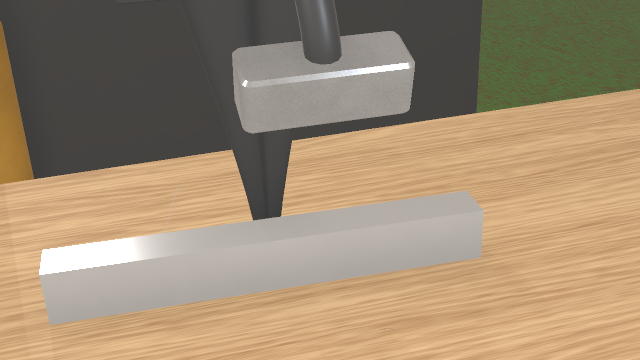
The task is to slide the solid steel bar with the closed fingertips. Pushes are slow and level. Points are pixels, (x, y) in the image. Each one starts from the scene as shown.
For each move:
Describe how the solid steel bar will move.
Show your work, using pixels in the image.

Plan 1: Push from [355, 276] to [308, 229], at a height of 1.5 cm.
Center of mass: [270, 253]
Looking along the push, its line passes 2.4 cm right of the center of mass.
Pushing on the right turns it counterclockwise.
Answer: It slides, and turns counterclockwise by about 15° (seen from above).

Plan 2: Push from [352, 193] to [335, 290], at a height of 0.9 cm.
Center of mass: [270, 253]
Looking along the push, its line passes 3.2 cm left of the center of mass.
Pushing on the left turns it clockwise.
Answer: It slides, and turns clockwise by about 30° (seen from above).

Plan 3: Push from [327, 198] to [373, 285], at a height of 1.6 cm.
Center of mass: [270, 253]
Looking along the push, its line passes 3.7 cm left of the center of mass.
Pushing on the left turns it clockwise.
Answer: It slides, and turns clockwise by about 30° (seen from above).
